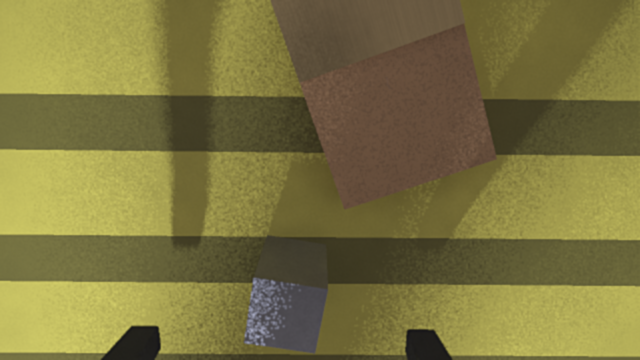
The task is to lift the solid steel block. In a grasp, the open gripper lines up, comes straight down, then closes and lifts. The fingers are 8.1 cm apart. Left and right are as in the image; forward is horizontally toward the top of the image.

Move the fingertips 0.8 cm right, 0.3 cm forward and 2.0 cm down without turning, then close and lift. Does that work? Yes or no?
Yes

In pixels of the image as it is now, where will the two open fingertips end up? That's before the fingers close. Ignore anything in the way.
(201, 298) and (416, 301)

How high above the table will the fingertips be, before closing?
0.8 cm

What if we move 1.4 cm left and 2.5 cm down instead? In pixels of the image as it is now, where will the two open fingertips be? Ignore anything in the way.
(148, 297) and (356, 300)

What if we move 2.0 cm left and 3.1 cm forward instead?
(83, 250) and (345, 254)

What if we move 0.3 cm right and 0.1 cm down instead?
(170, 335) and (413, 338)
